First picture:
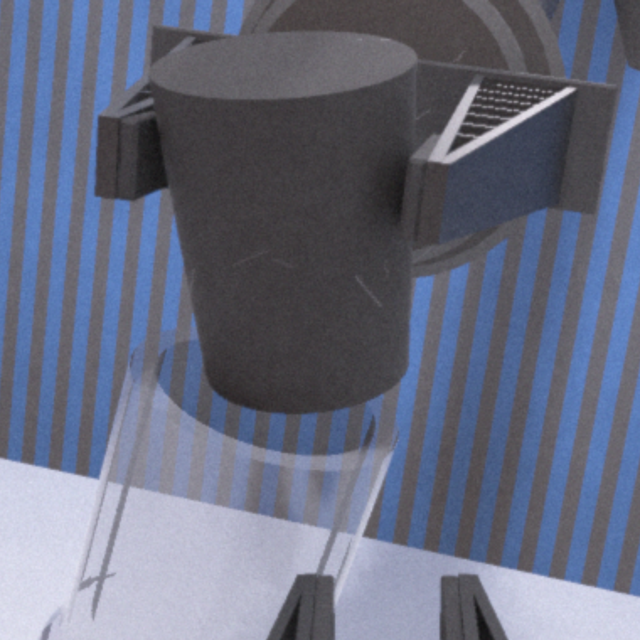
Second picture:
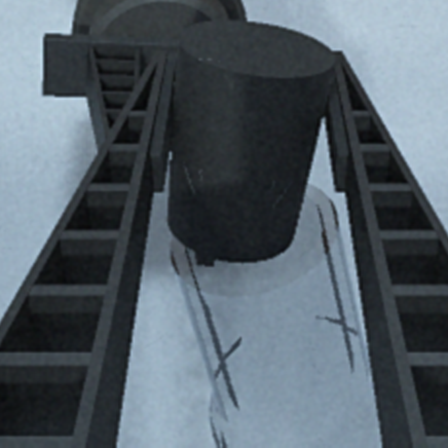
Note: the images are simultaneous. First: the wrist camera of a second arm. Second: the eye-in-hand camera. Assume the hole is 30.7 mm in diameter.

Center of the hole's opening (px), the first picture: [267, 393]
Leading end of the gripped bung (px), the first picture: [307, 364]
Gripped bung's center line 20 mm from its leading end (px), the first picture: [296, 222]
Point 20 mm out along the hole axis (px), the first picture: [310, 258]
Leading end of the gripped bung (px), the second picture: [231, 222]
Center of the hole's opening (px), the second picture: [253, 230]
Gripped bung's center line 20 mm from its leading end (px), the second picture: [243, 137]
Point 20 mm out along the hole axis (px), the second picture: [233, 153]
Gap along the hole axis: 5.0 mm
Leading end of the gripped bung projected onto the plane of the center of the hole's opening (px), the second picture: [236, 241]
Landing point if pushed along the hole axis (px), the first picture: [297, 395]
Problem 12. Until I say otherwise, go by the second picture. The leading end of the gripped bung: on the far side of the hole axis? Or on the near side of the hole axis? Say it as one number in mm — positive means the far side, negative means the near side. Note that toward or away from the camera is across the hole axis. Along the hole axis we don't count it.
-1.7
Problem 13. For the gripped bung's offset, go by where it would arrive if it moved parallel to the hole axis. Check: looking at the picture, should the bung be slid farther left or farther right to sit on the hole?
Farther right
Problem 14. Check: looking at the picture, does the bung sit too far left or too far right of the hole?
Too far left
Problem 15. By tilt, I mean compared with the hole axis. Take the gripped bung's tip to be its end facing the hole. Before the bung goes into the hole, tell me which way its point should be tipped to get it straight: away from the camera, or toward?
Away
